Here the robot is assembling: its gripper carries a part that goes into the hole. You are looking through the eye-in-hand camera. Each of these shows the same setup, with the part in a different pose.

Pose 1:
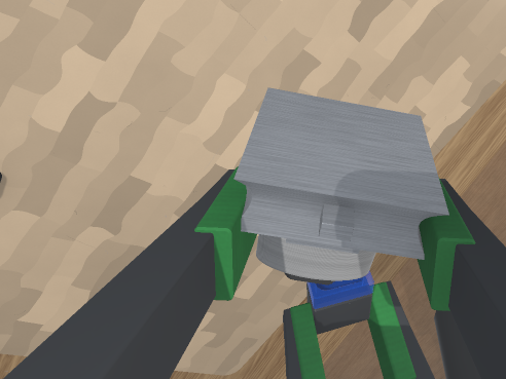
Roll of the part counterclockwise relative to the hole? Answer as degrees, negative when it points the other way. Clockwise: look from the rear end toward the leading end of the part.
-19
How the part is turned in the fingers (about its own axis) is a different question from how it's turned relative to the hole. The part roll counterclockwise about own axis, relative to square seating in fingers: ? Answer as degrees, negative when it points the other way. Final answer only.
0
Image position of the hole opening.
(340, 275)
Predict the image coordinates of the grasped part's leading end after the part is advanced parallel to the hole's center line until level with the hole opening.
(310, 303)
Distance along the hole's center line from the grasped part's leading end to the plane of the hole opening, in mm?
19.2 mm

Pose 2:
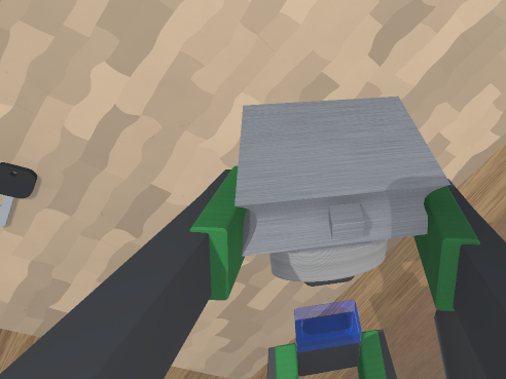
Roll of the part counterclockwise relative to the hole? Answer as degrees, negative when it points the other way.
0
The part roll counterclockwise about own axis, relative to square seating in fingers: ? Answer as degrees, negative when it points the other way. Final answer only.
11
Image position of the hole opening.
(327, 319)
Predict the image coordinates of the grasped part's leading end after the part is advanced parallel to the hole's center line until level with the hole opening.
(328, 320)
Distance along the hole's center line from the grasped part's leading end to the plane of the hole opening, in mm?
29.8 mm

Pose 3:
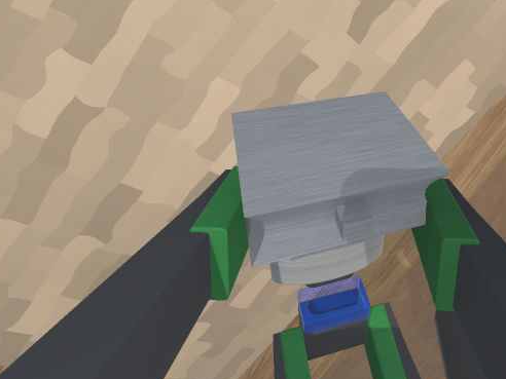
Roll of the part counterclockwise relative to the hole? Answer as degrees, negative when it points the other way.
1
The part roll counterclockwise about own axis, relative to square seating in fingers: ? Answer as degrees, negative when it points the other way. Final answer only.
19
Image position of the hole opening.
(333, 297)
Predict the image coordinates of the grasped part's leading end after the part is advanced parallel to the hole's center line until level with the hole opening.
(327, 298)
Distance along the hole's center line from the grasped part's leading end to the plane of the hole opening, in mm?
15.4 mm

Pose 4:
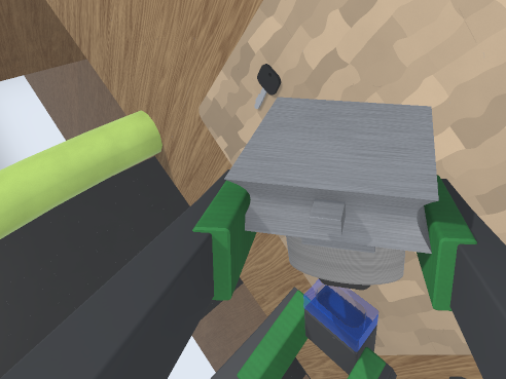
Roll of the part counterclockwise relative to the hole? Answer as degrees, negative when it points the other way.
29
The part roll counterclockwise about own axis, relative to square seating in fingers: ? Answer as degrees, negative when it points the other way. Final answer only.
-9
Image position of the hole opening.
(340, 302)
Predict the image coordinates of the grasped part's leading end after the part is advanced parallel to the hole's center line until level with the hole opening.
(344, 297)
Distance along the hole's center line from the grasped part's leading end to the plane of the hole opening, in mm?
11.6 mm

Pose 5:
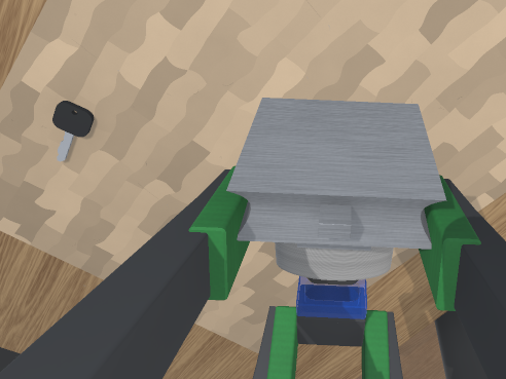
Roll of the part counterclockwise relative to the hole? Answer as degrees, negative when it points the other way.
0
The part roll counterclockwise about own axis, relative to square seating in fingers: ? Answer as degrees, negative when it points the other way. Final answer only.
0
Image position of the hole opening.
(332, 288)
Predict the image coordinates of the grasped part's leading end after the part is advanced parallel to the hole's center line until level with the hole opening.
(332, 288)
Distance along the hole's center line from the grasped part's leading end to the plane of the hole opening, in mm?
8.1 mm

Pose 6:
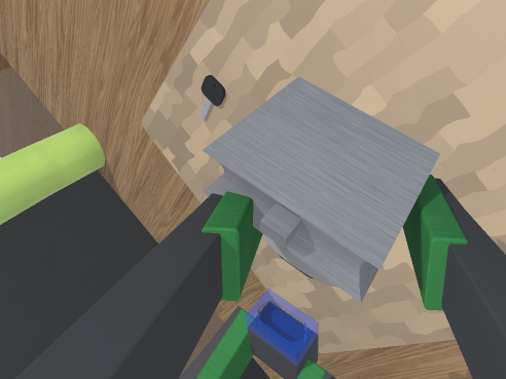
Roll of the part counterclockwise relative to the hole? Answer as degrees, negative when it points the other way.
3
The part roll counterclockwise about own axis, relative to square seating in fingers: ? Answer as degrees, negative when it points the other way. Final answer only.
-29
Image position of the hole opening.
(281, 319)
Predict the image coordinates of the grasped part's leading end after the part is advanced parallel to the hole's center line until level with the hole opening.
(301, 296)
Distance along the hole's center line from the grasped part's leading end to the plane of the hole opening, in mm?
23.5 mm

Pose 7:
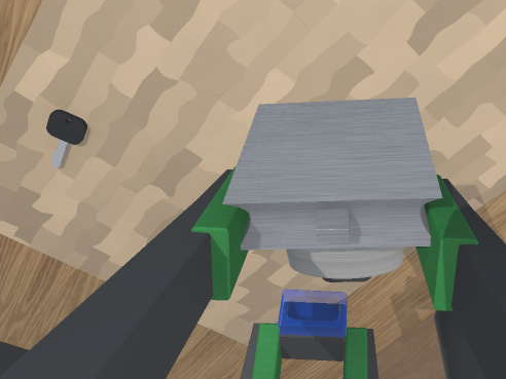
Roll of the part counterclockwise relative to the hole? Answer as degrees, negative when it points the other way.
0
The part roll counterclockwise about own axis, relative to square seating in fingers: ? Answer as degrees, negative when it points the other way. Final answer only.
0
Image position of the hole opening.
(313, 307)
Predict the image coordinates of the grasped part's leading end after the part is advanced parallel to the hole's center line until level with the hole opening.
(344, 301)
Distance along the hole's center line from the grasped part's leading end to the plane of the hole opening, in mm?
19.3 mm

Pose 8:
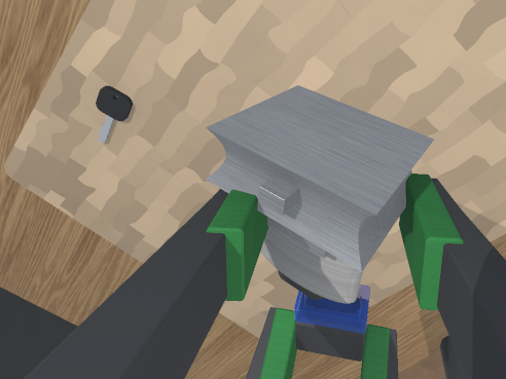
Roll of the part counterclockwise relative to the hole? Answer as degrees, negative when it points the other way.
-22
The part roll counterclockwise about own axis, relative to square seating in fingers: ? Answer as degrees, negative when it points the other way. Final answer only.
-29
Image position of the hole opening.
(333, 296)
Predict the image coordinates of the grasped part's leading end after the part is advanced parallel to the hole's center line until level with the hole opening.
(302, 293)
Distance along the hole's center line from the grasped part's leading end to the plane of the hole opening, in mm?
7.0 mm
